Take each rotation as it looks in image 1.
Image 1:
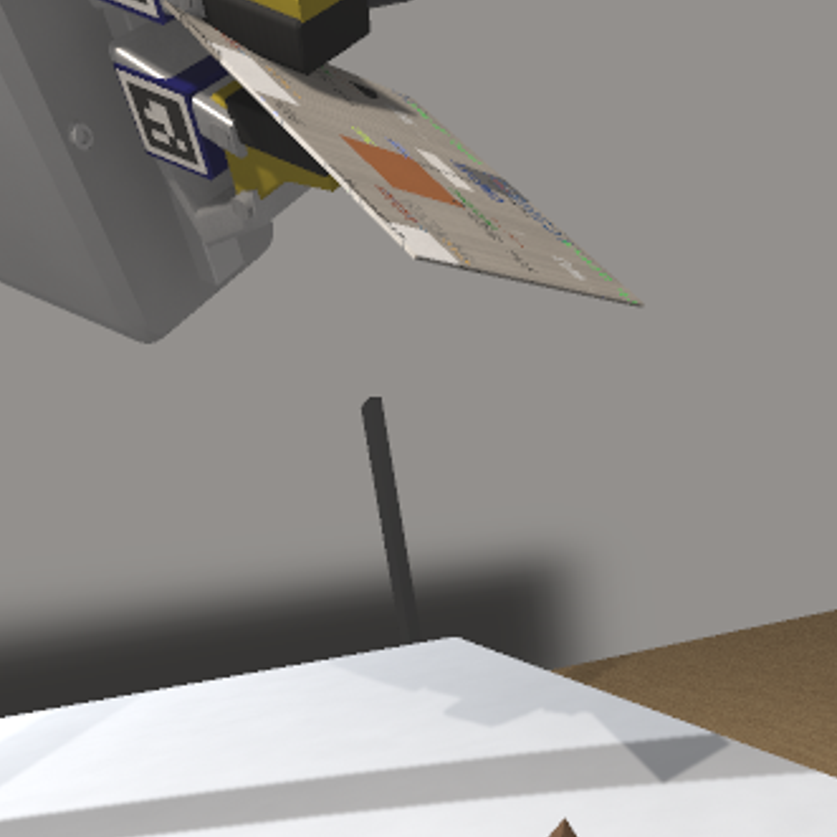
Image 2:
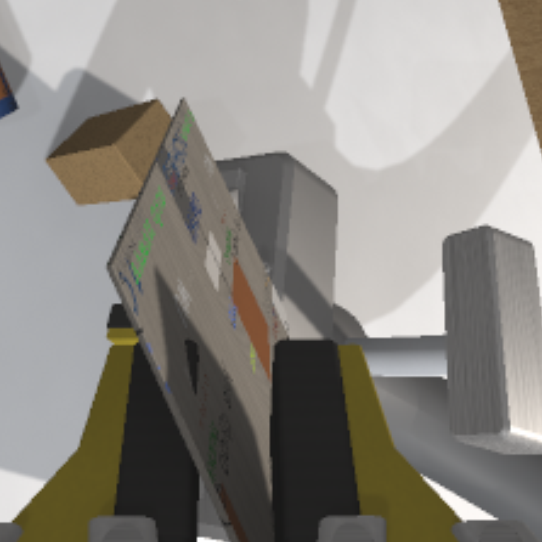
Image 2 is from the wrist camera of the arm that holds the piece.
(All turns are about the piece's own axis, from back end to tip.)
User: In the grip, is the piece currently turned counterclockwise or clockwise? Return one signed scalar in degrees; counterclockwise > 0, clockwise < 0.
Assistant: -26
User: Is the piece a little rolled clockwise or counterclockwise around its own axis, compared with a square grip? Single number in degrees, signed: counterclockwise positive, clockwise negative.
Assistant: -26
